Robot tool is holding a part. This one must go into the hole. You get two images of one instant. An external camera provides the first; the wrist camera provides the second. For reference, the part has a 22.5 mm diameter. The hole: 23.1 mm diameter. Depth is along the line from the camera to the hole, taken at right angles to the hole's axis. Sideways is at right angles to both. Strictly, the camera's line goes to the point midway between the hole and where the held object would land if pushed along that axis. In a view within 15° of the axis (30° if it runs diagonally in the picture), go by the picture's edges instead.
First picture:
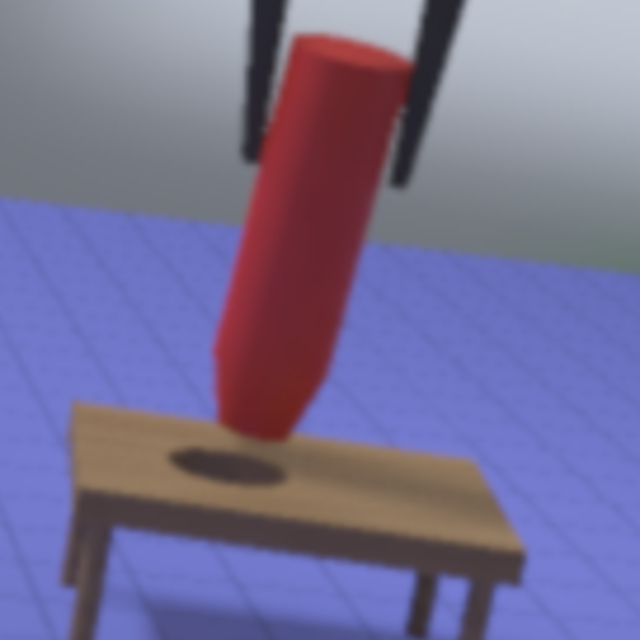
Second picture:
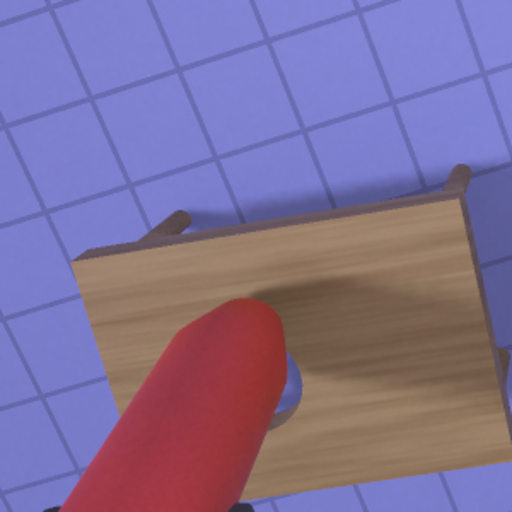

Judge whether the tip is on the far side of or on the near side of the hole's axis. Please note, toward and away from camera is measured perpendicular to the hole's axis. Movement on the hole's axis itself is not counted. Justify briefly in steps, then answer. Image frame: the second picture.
The second picture: tip at x=246, y=330, hole at x=247, y=383
The first picture: tip at x=253, y=427, hole at x=227, y=467
Let g be the gap along the axis, d the offset away from the second picture's camera, and s the offset to the right in the second picture
s ≈ -6.5 mm
In the second picture it looks -8.3 mm out along the axis: 0.58 g + 0.81 d + 0.02 s = -8.3
In the first picture it looks 8.3 mm out along the axis: 0.96 g - 0.21 d - 0.17 s = 8.3
Solving: g = 4.6 mm, d = -13.4 mm
Answer: near side
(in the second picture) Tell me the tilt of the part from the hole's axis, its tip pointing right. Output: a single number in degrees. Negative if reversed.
-6
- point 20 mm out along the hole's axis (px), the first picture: x=246, y=364
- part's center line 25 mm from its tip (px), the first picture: x=285, y=305
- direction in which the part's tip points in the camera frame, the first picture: [-0.19, 0.92, 0.35]
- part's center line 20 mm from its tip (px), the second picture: x=215, y=390
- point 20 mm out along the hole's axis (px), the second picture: x=208, y=440
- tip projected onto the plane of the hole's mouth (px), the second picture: x=255, y=319
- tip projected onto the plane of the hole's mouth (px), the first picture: x=249, y=450
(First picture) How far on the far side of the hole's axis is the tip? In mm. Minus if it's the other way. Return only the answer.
14.5
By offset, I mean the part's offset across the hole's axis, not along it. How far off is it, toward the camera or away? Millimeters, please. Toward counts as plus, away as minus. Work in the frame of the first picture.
-14.5 mm
